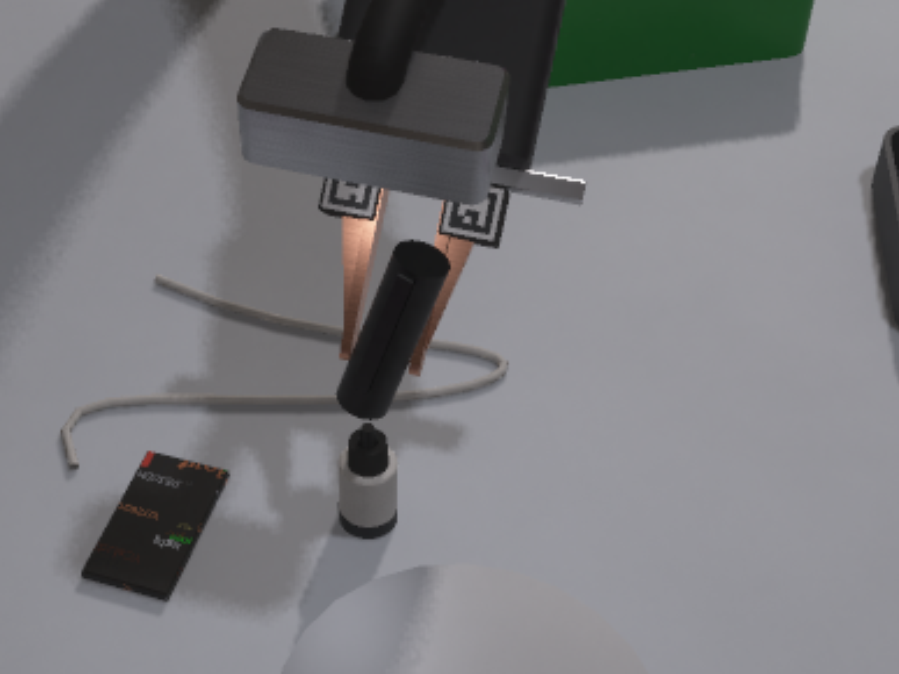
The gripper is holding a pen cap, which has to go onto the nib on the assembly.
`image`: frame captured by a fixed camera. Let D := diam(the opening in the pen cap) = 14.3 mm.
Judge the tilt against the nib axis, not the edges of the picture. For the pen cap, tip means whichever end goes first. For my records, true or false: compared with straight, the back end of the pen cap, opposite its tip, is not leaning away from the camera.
False
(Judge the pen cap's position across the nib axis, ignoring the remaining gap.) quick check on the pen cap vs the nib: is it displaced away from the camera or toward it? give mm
toward the camera, 4.1 mm
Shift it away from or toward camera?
Away
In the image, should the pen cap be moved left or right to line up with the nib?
Right
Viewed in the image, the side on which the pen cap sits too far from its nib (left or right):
Left
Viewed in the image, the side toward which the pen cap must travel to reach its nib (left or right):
Right
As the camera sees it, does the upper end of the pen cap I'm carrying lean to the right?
Yes
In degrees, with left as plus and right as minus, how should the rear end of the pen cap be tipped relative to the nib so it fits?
+18°
